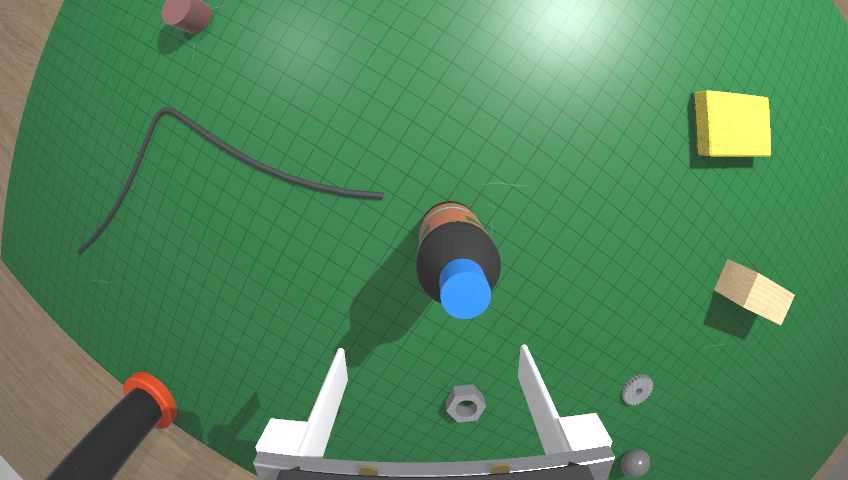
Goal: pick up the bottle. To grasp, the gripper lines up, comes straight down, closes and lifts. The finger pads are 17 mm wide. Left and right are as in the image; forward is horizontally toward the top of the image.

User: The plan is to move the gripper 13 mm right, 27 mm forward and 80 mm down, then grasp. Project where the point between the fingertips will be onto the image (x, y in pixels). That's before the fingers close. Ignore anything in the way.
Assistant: (454, 254)

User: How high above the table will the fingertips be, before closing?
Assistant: 146 mm

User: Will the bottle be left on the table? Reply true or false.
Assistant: true

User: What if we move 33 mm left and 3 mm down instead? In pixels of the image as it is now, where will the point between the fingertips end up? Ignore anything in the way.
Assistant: (358, 359)

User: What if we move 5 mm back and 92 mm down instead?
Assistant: (431, 296)

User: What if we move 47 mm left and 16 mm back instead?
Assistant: (329, 391)

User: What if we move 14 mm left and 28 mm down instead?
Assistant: (403, 335)

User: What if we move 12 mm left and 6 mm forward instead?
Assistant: (403, 353)

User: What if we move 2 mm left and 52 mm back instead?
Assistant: (428, 450)

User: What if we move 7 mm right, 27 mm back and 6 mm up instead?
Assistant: (446, 421)

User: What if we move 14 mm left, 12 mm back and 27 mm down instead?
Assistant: (403, 356)
